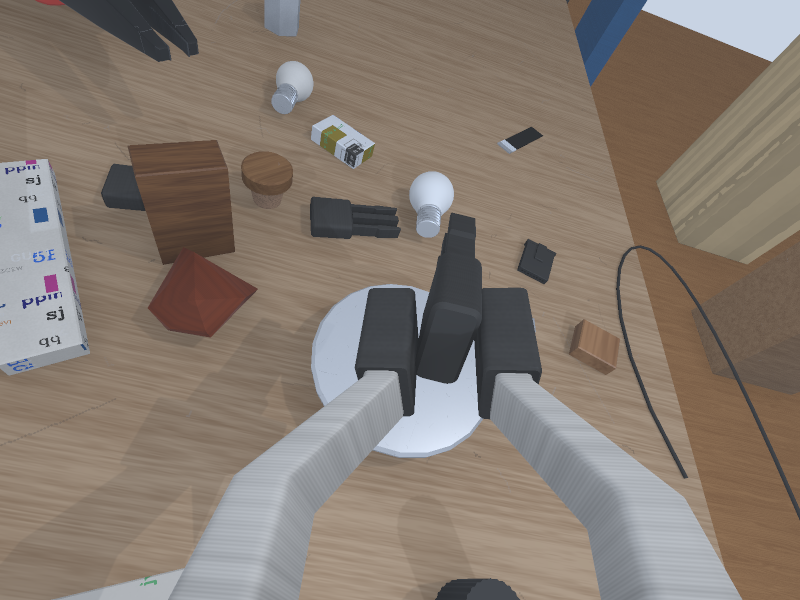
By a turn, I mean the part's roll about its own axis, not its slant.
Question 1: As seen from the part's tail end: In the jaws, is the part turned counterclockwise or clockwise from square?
Clockwise
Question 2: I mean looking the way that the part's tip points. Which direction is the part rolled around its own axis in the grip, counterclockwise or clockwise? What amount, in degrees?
Clockwise, 14°
